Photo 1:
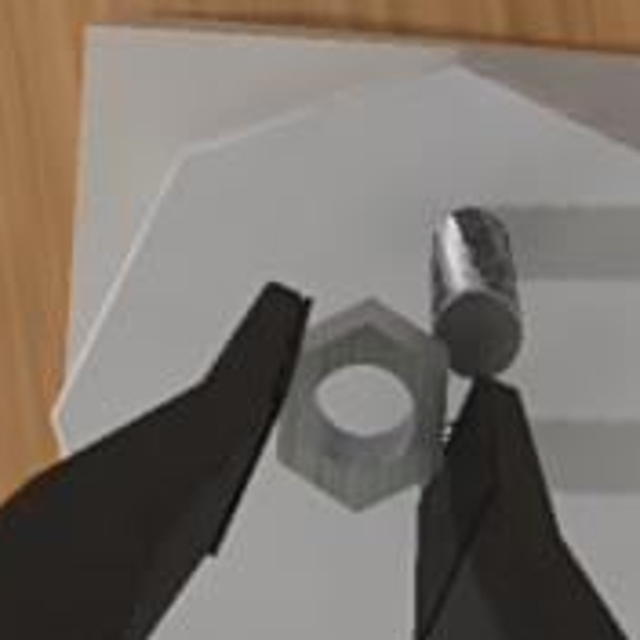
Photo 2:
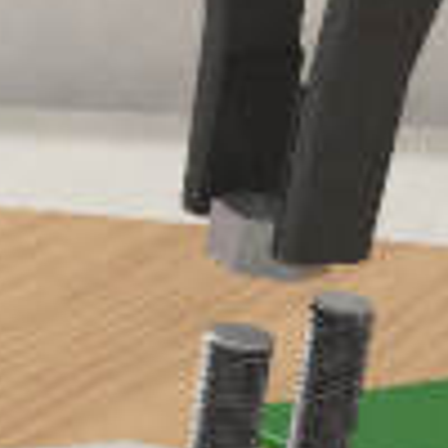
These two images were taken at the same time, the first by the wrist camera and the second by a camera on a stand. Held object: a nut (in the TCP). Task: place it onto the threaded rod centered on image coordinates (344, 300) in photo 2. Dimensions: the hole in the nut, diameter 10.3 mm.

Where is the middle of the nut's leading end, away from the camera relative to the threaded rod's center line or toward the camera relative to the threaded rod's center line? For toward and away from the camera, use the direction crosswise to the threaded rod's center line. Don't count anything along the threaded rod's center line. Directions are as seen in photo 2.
away

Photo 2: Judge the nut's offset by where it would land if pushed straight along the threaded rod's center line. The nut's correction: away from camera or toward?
Toward the camera.

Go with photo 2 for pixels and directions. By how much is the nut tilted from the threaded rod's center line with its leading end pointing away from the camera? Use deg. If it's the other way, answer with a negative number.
0
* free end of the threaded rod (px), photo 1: [477, 335]
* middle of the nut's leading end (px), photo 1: [366, 385]
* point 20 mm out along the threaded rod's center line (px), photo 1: [481, 409]
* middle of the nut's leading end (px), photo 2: [267, 264]
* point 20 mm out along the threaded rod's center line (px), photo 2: [367, 169]
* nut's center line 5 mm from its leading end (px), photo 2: [272, 231]
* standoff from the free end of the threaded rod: 3 mm
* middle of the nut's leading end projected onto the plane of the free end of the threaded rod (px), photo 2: [263, 284]
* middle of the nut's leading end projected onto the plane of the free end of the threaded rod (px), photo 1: [368, 374]

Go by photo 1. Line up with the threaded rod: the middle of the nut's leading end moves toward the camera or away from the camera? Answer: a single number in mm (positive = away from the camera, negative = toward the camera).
-5

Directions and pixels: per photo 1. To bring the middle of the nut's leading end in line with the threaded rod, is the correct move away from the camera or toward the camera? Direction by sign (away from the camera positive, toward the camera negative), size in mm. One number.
-5
